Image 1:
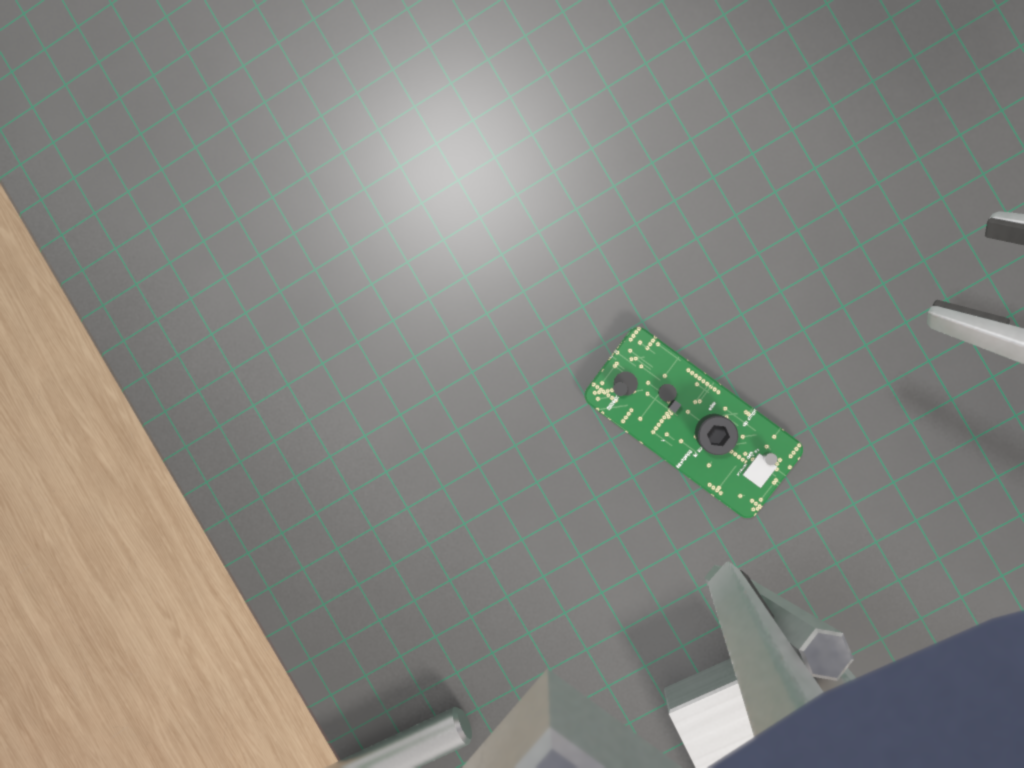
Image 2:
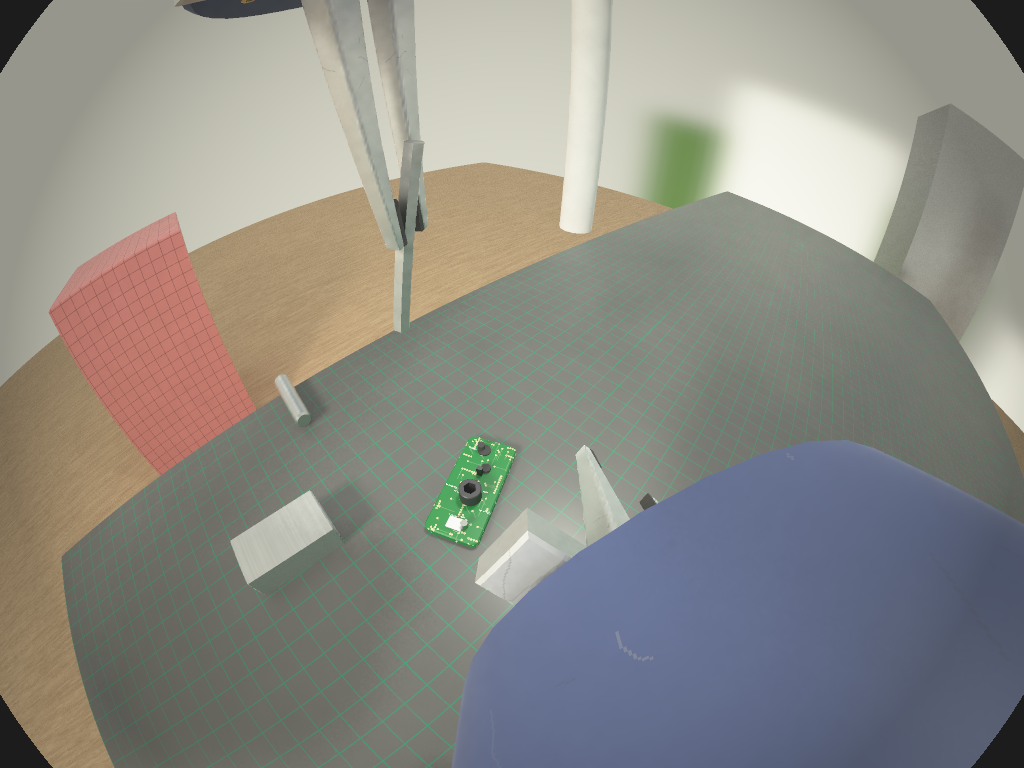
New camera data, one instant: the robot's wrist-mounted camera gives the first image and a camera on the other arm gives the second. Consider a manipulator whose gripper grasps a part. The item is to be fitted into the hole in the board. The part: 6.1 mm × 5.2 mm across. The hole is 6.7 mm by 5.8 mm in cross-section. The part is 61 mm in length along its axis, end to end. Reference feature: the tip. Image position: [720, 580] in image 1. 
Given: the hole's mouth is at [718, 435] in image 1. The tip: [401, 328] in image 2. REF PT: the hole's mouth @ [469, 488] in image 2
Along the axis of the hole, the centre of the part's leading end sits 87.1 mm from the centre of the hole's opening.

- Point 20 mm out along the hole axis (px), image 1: [730, 444]
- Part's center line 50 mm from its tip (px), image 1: [798, 635]
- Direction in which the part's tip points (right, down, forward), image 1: [0.06, 0.10, 0.99]
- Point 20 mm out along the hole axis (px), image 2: [467, 464]
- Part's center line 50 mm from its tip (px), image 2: [410, 179]
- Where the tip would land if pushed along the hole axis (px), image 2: [430, 474]
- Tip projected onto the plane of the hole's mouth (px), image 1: [672, 494]
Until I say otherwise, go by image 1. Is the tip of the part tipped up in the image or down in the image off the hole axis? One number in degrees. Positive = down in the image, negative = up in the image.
8
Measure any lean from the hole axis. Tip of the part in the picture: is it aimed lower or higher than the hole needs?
lower
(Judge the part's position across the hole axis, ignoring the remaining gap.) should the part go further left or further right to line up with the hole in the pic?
further right
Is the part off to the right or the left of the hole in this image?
The left
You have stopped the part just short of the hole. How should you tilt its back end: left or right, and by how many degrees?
Left, 2°
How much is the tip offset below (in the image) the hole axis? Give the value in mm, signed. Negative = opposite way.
17.3
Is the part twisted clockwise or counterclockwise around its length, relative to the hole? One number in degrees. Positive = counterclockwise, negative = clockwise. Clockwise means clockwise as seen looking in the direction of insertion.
-2
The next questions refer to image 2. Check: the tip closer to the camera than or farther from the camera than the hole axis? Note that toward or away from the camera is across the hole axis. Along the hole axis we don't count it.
Farther
